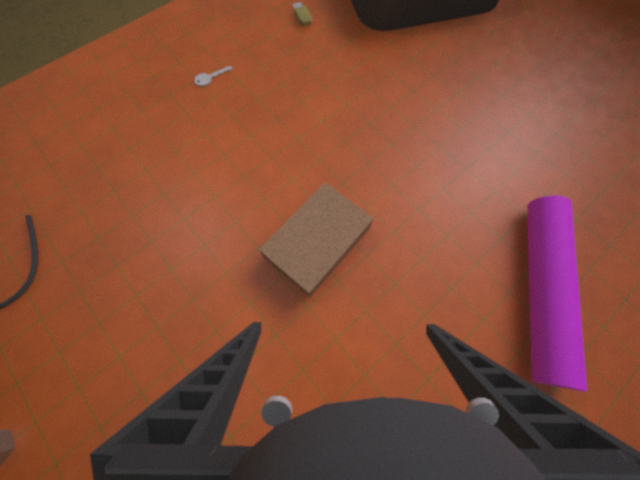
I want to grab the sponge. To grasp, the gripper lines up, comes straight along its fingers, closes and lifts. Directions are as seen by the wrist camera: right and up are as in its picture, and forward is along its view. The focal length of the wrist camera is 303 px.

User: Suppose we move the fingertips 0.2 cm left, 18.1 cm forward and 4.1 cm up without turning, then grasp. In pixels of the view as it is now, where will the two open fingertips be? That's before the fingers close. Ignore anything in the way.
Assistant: [294, 235] and [362, 236]

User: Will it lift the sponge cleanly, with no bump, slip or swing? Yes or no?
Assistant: No

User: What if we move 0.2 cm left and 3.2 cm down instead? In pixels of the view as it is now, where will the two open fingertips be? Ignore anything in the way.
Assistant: [256, 404] and [421, 405]

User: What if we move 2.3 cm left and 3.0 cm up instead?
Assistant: [205, 256] and [370, 258]

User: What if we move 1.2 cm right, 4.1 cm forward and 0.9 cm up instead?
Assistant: [297, 289] and [421, 291]

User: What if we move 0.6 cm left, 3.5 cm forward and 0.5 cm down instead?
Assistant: [262, 317] and [391, 318]
